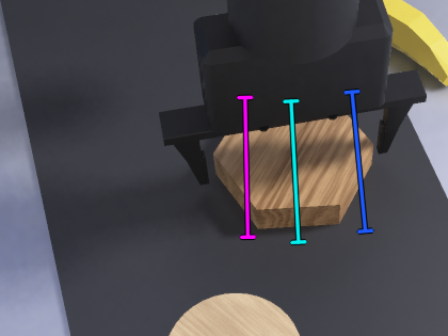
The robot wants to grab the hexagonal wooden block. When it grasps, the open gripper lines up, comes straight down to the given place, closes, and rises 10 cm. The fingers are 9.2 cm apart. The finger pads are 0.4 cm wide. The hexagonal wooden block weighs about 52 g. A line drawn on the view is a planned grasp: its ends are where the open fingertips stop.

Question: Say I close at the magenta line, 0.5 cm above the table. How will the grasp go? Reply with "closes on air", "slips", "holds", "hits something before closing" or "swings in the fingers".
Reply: slips
